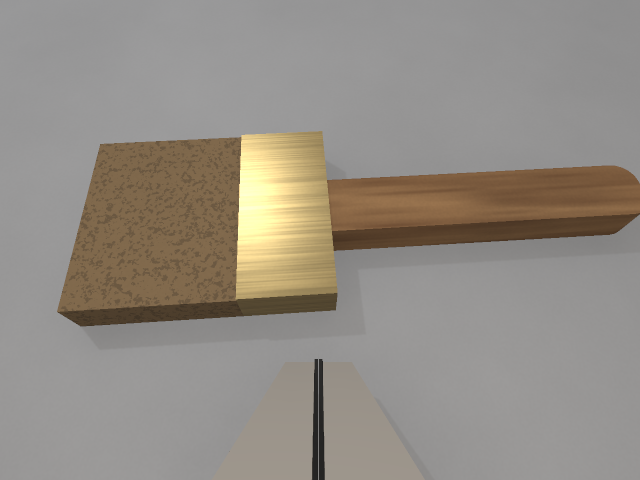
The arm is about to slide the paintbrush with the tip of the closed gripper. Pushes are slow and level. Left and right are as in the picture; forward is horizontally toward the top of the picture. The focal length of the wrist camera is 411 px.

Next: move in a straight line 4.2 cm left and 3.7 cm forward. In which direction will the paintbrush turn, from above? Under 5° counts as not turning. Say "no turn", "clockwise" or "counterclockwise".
clockwise
